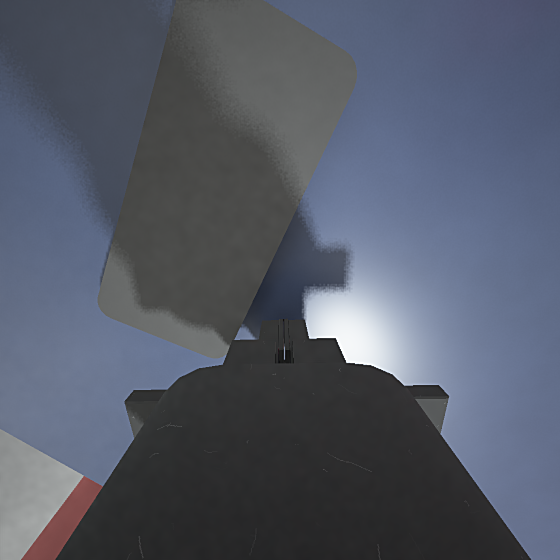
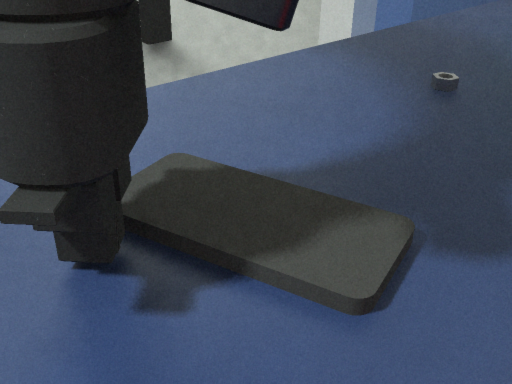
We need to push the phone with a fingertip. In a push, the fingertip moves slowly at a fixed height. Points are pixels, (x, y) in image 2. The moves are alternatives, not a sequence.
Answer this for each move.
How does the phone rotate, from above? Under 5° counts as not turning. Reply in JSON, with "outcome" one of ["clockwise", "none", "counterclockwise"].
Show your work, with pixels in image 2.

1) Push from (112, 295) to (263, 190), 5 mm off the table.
Center of mass: (251, 218)
Looking along the push, its line passes 12 mm left of the center of mass.
Pushing on the left turns it clockwise.
Answer: {"outcome": "clockwise"}

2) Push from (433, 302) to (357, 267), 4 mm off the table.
Center of mass: (251, 218)
The line of the push goes through the center of mass.
That leaves almost no lever to turn it.
Answer: {"outcome": "none"}

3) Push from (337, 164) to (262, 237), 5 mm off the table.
Center of mass: (251, 218)
Looking along the push, its line passes 13 mm left of the center of mass.
Pushing on the left turns it clockwise.
Answer: {"outcome": "clockwise"}

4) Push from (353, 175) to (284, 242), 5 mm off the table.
Center of mass: (251, 218)
Looking along the push, its line passes 25 mm left of the center of mass.
Pushing on the left turns it clockwise.
Answer: {"outcome": "clockwise"}

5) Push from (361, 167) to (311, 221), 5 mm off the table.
Center of mass: (251, 218)
Looking along the push, its line passes 28 mm left of the center of mass.
Pushing on the left turns it clockwise.
Answer: {"outcome": "clockwise"}
